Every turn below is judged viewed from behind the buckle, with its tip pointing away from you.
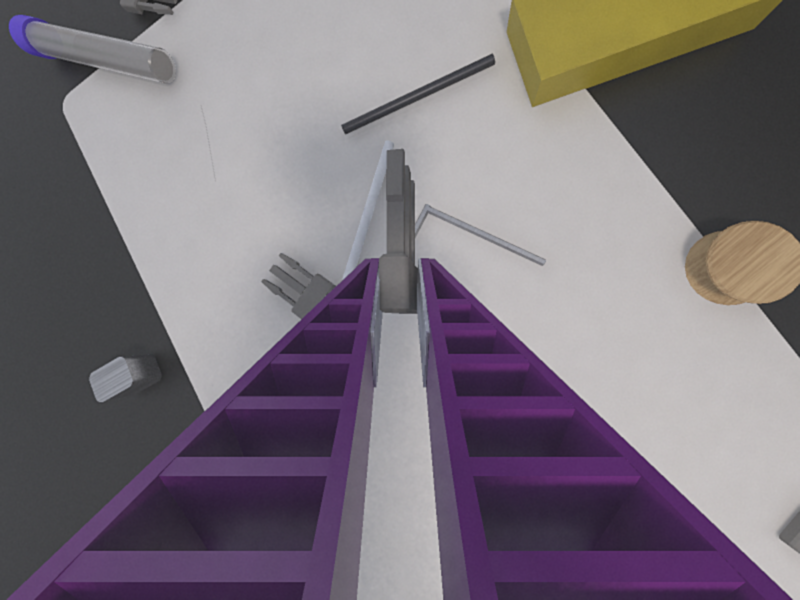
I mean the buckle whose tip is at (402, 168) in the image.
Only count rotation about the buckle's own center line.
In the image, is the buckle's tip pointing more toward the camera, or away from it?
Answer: Away

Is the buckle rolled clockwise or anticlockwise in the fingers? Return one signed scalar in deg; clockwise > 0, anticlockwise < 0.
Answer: -10
